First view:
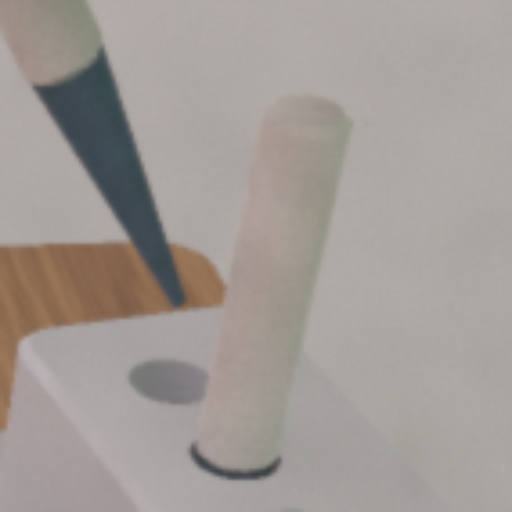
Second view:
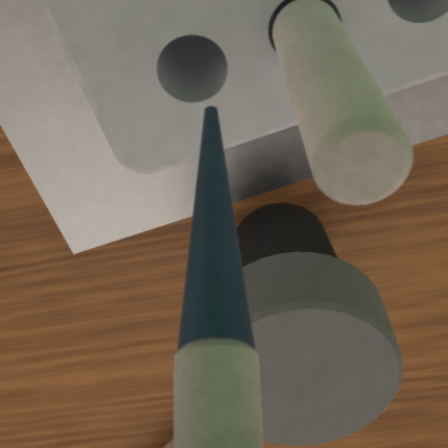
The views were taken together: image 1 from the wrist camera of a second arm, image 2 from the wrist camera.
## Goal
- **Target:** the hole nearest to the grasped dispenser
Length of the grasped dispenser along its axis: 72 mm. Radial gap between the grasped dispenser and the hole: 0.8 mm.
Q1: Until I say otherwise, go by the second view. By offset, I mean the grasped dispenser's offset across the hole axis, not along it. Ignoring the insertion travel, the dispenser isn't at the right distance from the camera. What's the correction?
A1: Bring it closer to the camera.
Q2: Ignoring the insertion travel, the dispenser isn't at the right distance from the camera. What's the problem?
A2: It's too far from the camera.
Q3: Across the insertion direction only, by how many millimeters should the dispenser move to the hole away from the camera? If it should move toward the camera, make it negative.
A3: -1.3 mm
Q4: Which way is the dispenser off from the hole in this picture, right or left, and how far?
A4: Right, 2.5 mm
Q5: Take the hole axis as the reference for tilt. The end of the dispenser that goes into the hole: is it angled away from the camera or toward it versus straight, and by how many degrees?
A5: Toward the camera, 31.5°
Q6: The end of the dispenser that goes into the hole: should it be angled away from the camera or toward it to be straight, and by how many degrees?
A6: Away from the camera, 31.5°
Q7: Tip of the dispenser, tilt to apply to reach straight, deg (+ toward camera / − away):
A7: -31.5°
